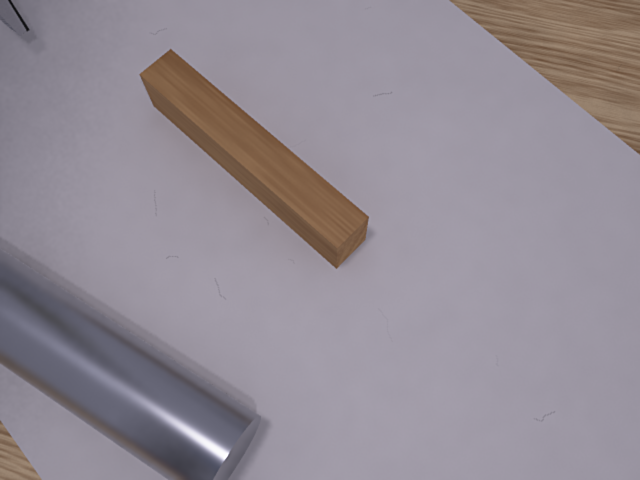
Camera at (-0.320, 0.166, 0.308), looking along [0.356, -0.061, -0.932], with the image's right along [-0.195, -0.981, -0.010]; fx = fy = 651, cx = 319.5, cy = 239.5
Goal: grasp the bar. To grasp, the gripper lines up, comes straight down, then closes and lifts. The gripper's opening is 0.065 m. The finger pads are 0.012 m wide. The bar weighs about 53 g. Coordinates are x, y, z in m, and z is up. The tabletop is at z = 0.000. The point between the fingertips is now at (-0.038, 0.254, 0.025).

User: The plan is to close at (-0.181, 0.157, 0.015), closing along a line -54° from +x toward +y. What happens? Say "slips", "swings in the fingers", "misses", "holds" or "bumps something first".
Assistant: holds
